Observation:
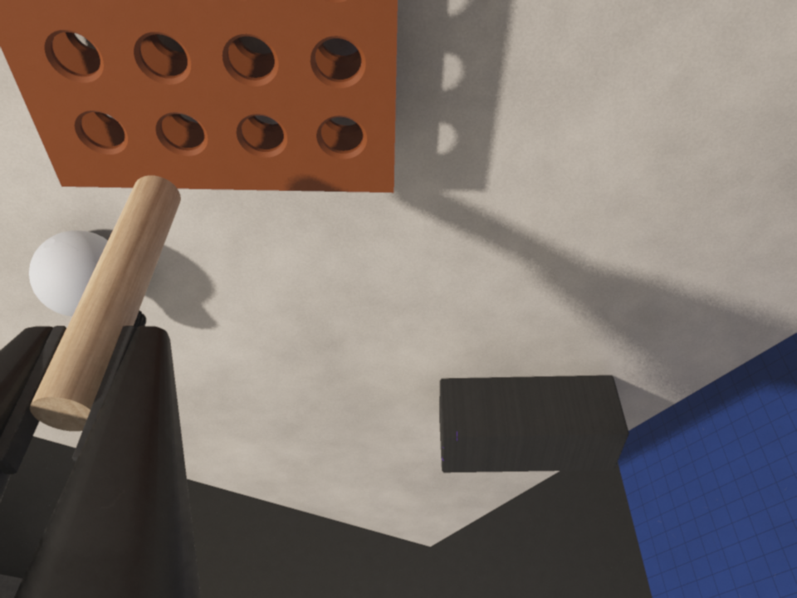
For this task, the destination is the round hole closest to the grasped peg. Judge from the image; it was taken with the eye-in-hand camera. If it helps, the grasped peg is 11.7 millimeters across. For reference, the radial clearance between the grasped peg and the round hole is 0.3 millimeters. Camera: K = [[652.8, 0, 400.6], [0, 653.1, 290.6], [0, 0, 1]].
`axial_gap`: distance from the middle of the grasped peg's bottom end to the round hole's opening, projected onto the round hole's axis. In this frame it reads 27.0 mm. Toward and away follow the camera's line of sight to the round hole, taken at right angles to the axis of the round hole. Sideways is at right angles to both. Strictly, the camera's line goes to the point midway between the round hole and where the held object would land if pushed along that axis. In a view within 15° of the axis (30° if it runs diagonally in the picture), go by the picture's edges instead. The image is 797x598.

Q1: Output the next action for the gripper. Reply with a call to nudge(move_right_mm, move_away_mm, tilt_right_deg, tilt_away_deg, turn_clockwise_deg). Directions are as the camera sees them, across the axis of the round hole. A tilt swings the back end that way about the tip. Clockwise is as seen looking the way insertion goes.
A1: nudge(-0.1, -0.2, 0, 0, 0)
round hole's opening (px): (181,134)
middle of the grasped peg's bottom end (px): (157,194)
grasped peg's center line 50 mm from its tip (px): (92,346)
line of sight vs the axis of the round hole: 37 deg
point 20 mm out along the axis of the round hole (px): (164,176)
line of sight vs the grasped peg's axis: 42 deg
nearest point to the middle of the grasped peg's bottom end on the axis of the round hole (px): (157,193)
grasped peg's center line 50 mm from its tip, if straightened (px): (94,346)
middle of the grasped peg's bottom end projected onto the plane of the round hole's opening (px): (182,135)
